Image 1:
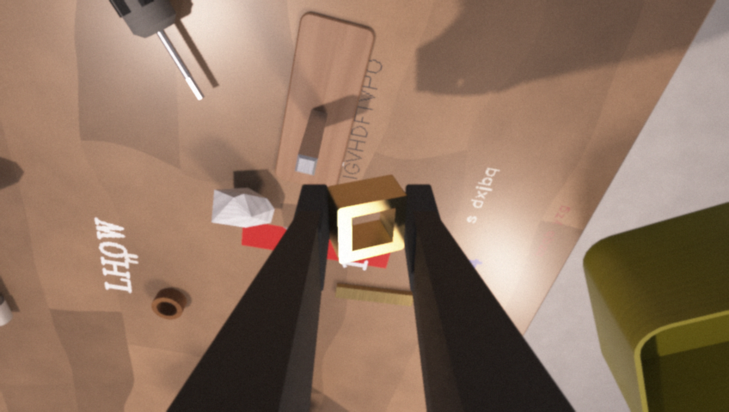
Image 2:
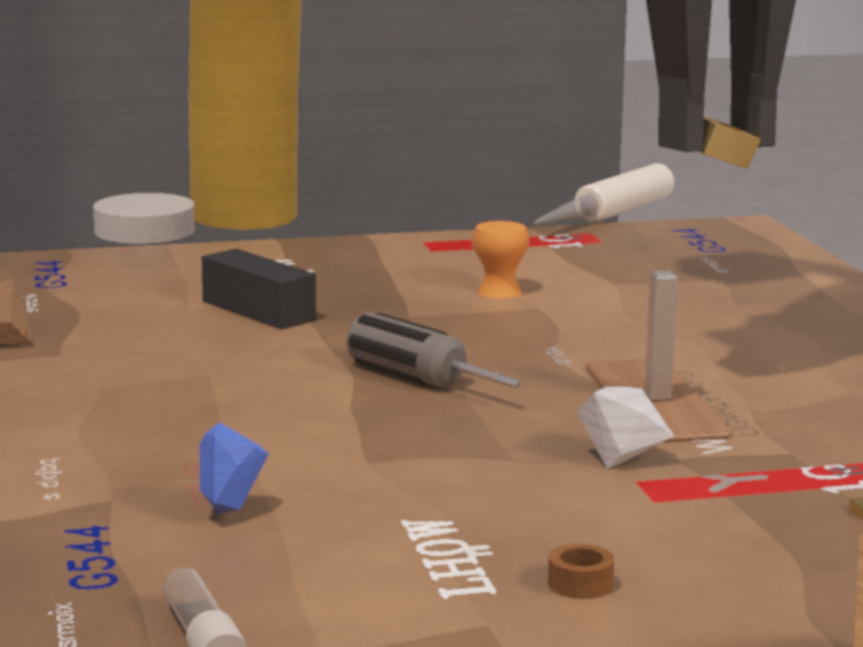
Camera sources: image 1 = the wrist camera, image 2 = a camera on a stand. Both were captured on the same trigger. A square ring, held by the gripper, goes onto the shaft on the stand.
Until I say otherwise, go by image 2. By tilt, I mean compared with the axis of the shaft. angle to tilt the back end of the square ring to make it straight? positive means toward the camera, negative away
+7.5°
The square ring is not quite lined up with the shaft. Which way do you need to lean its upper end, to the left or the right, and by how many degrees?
To the left, 19.4°
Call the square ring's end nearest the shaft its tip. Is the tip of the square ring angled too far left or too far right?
Too far left
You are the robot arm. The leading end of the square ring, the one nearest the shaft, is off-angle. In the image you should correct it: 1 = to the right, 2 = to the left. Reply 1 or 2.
1
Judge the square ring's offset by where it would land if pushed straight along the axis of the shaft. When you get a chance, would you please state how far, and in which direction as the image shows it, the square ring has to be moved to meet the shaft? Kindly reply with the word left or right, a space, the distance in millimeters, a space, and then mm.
left 14.3 mm
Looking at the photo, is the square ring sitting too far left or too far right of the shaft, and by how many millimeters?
Too far right, 14.3 mm
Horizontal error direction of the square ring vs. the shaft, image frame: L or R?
R
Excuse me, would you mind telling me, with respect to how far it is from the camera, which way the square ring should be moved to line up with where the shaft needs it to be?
Nearer the camera
